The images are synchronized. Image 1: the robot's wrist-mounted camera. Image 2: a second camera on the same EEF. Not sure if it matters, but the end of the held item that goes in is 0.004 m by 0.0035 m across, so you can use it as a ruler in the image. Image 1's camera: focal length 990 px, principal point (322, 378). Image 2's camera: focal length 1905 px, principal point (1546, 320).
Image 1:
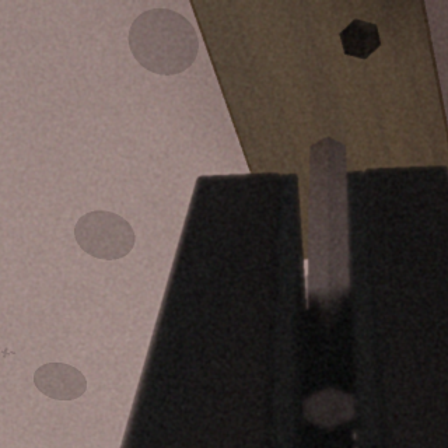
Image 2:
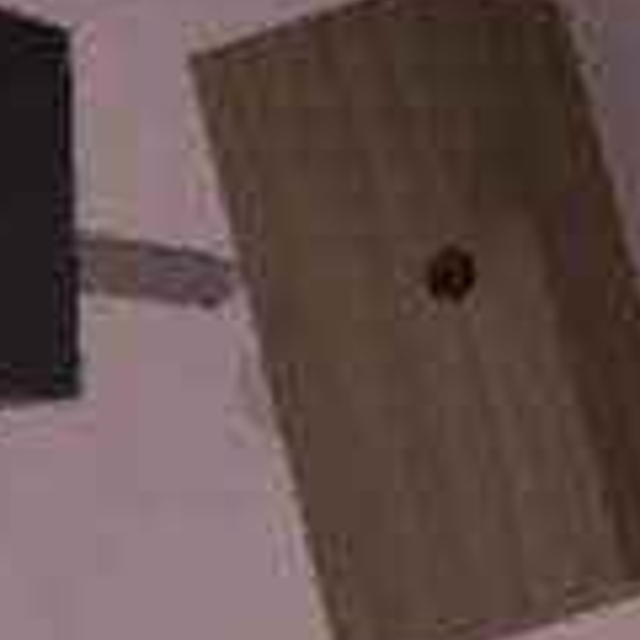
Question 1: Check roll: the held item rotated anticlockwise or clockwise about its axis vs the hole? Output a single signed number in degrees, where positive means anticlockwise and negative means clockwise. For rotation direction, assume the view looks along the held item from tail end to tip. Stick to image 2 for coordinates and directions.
-12
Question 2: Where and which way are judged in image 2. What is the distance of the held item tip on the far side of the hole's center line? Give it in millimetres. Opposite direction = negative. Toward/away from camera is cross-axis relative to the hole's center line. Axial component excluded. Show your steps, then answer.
Image 2: tip at (216, 281), hole at (450, 274)
Image 1: tip at (328, 153), hole at (360, 39)
Let g be the gap along the axis, d the offset away from image 2's camera, and s the offset downward in image 2
s ≈ 3.2 mm
In image 2 it looks 13.8 mm out along the axis: 0.56 g + 0.83 d - 0.01 s = 13.8
In image 1 it looks -4.0 mm across the axis (right is positive): -0.95 d - 0.3 s = -4.0
Solving: g = 20.0 mm, d = 3.2 mm
=> 3.2
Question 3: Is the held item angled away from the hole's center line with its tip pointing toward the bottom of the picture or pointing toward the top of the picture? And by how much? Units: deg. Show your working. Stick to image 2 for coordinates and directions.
Tip at (216, 281)
10 mm back along its center line: (100, 265)
If it were straight, that would be at (100, 265)
The difference has a component of 0.4 px toward the bottom of the picture
At about 15.52 px/mm, that's 0.4 / 15.52 = 0.0 mm
Its tail end leans asin(0.0 / 10) = 0° that way
=> 0°
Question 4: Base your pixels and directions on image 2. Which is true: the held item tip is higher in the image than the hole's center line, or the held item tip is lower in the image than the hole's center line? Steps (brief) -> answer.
Tip at (216, 281), hole at (450, 274)
Gap along the axis ≈ 20.2 mm
Pushed straight in, it lands at (405, 307)
Its miss has a component of 39.7 px toward the bottom of the picture
Scale that way ≈ 12.46 px/mm
Offset = 39.7 / 12.46 = 3.2 mm
=> lower
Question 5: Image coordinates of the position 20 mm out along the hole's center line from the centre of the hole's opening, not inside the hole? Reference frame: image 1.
(366, 129)
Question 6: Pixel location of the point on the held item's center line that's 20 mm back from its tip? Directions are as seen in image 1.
(329, 277)
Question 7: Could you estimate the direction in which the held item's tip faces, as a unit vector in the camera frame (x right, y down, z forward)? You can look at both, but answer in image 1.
[0.00, -0.69, 0.73]
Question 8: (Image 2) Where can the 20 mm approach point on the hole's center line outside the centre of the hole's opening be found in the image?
(270, 243)
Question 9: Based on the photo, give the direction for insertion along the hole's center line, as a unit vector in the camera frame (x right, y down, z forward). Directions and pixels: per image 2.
[0.06, 0.08, 0.99]
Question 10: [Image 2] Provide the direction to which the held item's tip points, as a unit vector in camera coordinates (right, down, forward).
[0.06, 0.08, 0.99]
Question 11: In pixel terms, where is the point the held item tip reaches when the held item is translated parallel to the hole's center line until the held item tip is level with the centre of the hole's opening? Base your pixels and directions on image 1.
(326, 60)
